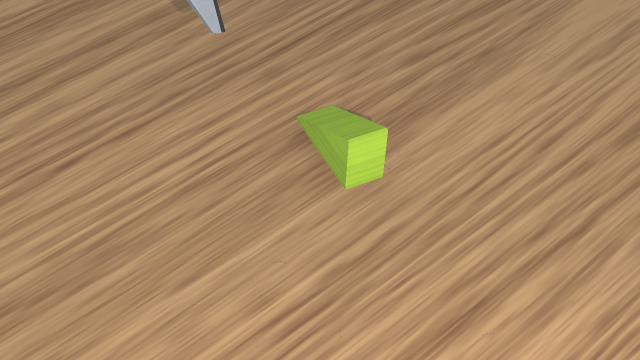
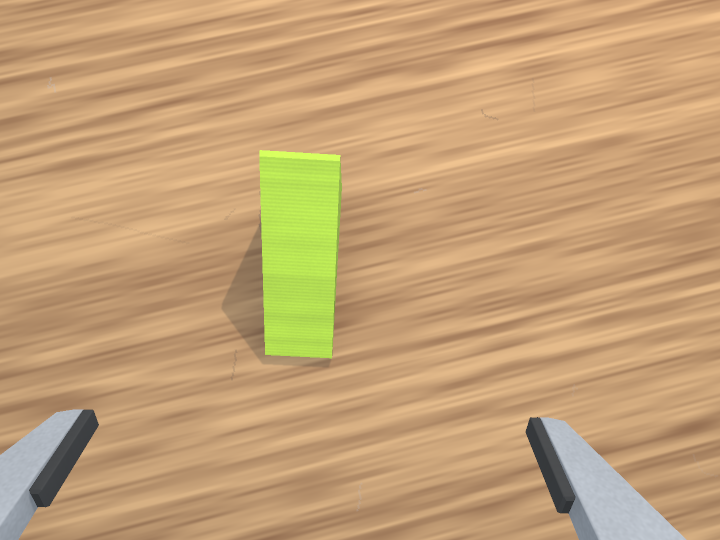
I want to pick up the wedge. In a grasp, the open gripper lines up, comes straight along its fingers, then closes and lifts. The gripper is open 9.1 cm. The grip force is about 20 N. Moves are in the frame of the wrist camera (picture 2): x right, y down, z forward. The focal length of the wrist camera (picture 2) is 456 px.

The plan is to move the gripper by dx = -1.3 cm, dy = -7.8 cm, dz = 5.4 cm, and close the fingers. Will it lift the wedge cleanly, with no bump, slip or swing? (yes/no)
no
